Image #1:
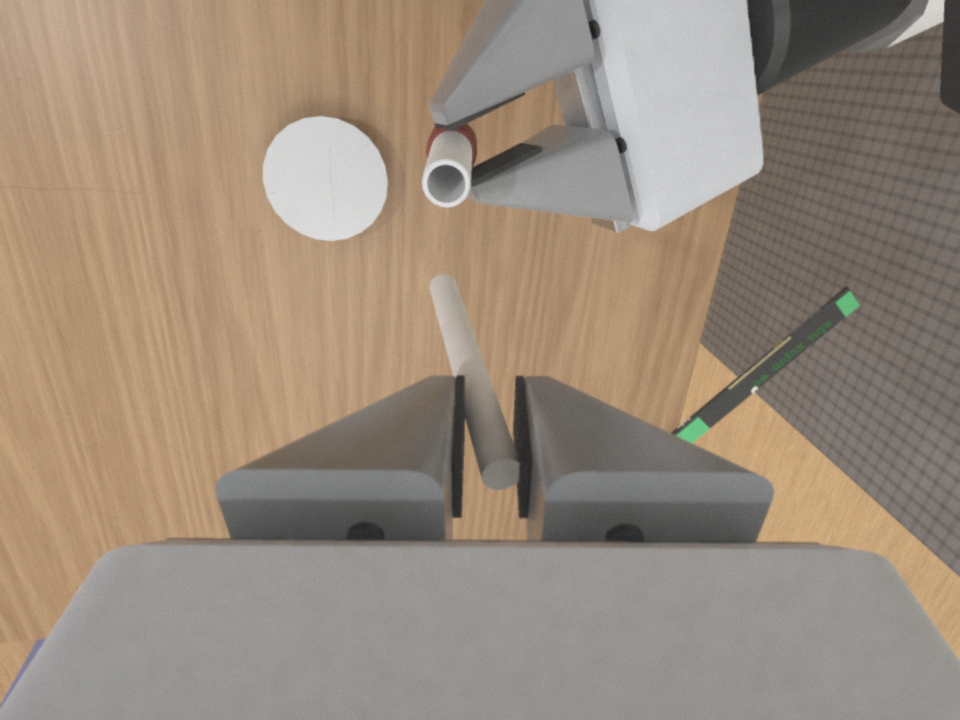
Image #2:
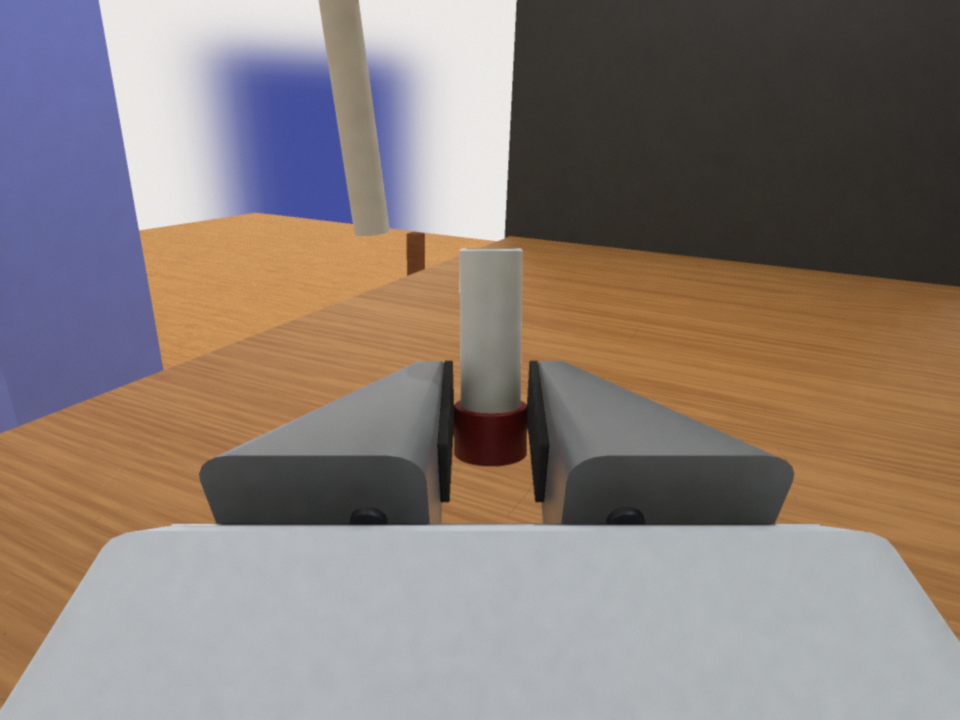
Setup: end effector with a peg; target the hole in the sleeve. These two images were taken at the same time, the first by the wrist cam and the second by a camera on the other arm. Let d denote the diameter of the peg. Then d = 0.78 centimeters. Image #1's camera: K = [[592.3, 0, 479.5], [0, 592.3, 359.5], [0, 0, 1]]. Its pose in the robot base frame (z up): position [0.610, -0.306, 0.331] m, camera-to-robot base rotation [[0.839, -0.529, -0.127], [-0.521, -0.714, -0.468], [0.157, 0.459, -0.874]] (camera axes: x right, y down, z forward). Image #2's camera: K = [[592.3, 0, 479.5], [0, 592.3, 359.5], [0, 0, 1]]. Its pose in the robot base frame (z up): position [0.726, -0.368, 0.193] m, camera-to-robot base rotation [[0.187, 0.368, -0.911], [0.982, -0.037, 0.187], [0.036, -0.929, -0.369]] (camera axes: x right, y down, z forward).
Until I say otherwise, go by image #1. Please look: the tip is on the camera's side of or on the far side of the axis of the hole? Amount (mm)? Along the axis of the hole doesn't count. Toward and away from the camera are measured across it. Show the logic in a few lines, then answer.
Image #1: tip at [442, 286], hole at [446, 184]
Image #2: tip at [372, 233], hole at [491, 248]
Let g be the gap along the axis, d the offset away from image #1's camera, and s the offset to the right in image #1
s ≈ 3.0 mm
In image #1 it looks 28.1 mm out along the axis: 0.29 g + 0.96 d - 0.03 s = 28.1
In image #2 it looks 3.4 mm out along the axis: 1.0 g - 0.01 s = 3.4
Solving: g = 3.4 mm, d = 28.3 mm
Answer: 28.3 mm to the far side
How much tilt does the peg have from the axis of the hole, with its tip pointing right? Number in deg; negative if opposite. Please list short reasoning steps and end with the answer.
Tip at [442, 286]
50 mm back along its center line: [475, 388]
If it were straight, that would be at [430, 388]
The difference has a component of 44.4 px right
At about 4.56 px/mm, that's 44.4 / 4.56 = 9.7 mm
Its back end leans asin(9.7 / 50) = 11° that way, so its tip points left
Answer: -11
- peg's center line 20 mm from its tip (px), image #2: [358, 137]
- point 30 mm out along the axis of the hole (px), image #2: [491, 91]
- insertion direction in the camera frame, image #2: [0.00, 0.98, 0.19]
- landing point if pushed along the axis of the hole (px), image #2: [372, 248]
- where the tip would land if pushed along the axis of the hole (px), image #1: [443, 281]
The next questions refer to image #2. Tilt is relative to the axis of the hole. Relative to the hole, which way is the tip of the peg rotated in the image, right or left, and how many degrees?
Right, 5 degrees
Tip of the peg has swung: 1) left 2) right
2
